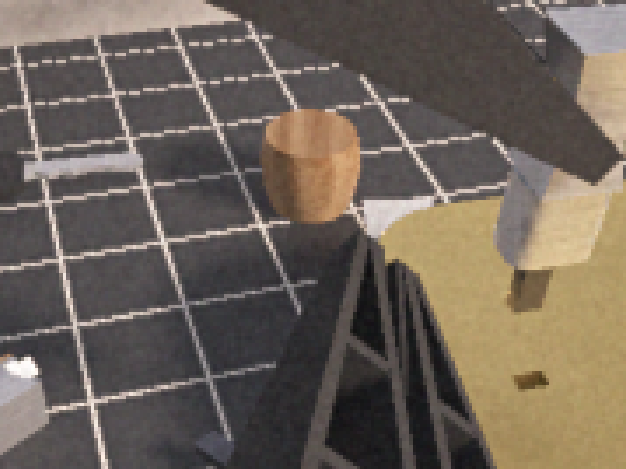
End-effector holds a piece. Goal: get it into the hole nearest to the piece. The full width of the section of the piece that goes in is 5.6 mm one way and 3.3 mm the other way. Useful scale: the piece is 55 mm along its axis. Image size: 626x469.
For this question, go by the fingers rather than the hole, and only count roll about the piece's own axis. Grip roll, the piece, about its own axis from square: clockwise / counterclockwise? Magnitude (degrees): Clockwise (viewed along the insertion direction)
Hard to tell from this view: probably between 19° clockwise and 21° counterclockwise. A closer look or another angle would help.
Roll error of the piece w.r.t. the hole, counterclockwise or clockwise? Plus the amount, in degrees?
Hard to tell from this view: probably between 29° clockwise and 11° counterclockwise. A closer look or another angle would help.
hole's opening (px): (530, 380)
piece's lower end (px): (522, 305)
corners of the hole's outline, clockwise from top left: (510, 375), (541, 370), (550, 385), (518, 390)
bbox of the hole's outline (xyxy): [510, 370, 550, 390]
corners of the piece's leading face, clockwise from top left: (504, 301), (532, 296), (540, 309), (513, 314)
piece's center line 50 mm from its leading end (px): (599, 56)
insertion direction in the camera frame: [-0.04, 0.76, 0.65]
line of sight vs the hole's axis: 46°
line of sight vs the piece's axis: 50°
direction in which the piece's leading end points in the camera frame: [-0.12, 0.73, 0.67]
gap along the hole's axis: 17.7 mm
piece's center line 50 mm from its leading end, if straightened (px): (569, 48)
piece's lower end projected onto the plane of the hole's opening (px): (509, 376)
